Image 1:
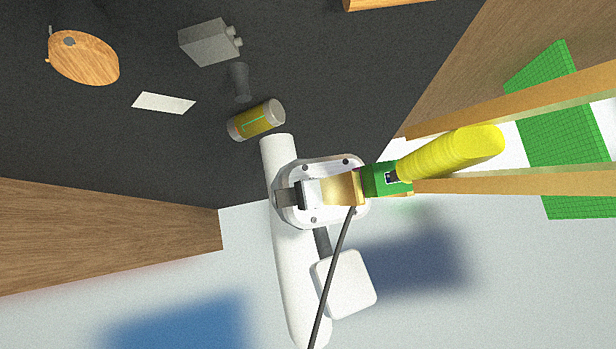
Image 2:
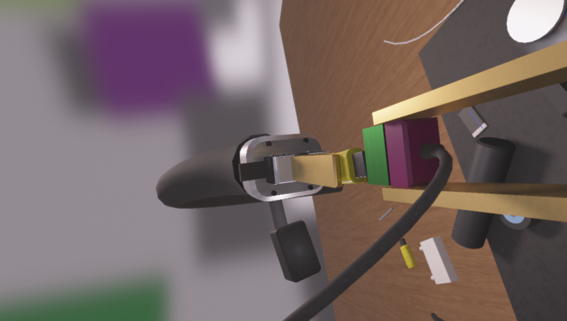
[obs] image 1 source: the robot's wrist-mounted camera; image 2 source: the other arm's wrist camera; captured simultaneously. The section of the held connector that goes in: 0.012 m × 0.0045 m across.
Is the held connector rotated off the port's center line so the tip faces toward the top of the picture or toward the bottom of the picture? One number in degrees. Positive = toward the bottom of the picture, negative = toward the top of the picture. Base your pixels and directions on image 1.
+7

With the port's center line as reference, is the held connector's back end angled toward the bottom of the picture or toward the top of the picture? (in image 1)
up

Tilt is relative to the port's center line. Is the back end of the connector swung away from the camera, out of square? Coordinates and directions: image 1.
No

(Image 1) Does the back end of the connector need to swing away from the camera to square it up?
Yes

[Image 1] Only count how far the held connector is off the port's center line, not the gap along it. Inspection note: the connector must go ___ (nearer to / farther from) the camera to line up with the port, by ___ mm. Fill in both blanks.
Farther from, 3.4 mm

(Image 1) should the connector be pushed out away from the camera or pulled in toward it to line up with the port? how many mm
pushed out away from the camera, 3.4 mm
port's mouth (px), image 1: [397, 176]
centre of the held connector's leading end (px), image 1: [402, 175]
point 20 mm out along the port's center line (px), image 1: [424, 171]
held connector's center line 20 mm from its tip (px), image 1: [428, 164]
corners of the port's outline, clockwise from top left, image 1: [384, 173], [407, 169], [409, 179], [386, 183]
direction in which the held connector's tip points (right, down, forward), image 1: [-0.15, 0.20, 0.97]
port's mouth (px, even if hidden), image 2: [381, 154]
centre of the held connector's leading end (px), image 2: [368, 163]
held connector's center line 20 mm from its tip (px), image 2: [351, 166]
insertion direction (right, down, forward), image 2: [0.29, -0.02, -0.96]
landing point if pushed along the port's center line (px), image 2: [382, 162]
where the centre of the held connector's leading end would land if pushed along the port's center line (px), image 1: [390, 177]

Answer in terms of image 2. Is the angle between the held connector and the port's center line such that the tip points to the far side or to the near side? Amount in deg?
8° to the near side

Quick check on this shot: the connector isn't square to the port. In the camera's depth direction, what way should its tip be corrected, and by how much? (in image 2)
Away from the camera, 8°

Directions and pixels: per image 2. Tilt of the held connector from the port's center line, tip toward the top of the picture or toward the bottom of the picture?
up
